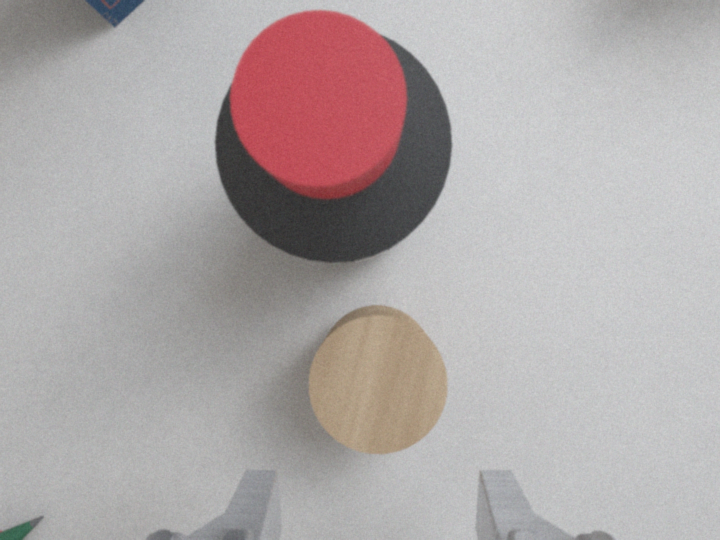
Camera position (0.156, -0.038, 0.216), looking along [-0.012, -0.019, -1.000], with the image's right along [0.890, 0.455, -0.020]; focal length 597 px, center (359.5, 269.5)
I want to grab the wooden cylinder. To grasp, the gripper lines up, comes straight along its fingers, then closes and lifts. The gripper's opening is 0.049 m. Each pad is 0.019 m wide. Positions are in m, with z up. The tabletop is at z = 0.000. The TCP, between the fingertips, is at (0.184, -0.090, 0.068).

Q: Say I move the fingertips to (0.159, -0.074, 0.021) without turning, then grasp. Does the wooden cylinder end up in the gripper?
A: No

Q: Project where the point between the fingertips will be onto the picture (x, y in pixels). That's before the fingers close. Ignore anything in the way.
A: (333, 364)

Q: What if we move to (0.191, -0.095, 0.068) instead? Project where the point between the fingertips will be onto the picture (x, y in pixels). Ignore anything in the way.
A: (394, 530)

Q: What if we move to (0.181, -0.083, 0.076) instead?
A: (381, 480)

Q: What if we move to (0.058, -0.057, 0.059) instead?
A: (14, 159)

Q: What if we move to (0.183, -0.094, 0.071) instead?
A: (367, 516)

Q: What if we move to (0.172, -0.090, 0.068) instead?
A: (335, 478)

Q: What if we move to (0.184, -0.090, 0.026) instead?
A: (376, 448)

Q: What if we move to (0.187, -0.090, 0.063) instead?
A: (388, 496)
